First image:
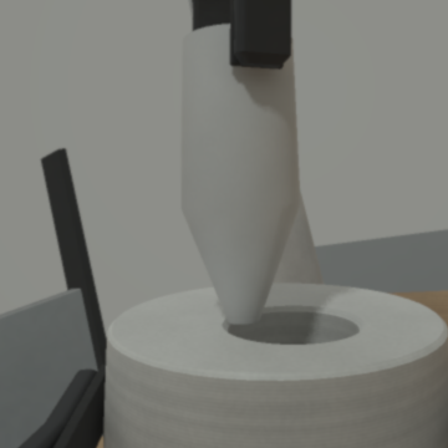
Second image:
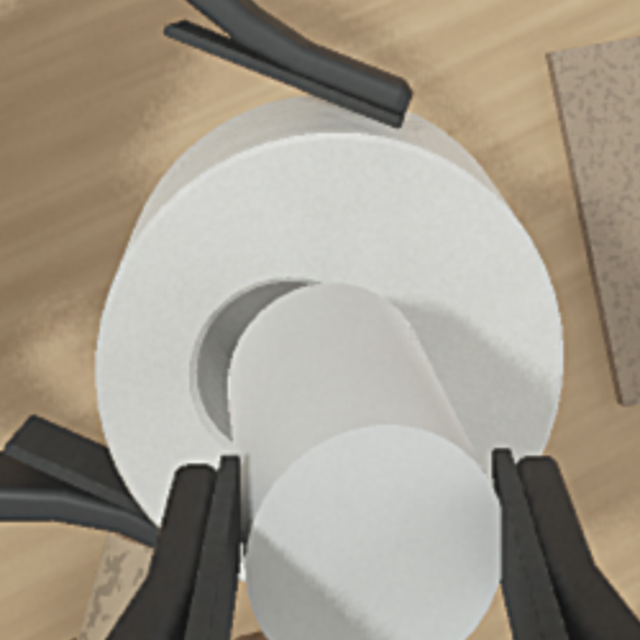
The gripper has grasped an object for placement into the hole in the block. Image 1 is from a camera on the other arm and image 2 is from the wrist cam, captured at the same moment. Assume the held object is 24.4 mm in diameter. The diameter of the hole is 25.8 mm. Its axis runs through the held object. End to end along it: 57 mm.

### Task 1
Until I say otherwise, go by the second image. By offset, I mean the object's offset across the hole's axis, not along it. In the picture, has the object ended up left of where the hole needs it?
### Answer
No

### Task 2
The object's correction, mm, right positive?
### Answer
-3 mm

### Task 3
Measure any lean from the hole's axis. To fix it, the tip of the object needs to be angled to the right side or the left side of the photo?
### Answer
It needs to be angled to the right side.

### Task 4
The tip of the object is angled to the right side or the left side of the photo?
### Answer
It is angled to the left side.

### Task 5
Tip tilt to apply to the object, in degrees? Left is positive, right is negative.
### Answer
-5.2°

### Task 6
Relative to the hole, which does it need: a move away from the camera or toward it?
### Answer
away

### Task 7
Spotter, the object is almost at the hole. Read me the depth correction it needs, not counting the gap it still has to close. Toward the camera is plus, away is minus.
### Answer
-9 mm

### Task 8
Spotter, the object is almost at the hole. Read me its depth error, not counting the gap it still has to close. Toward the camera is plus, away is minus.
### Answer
+9 mm
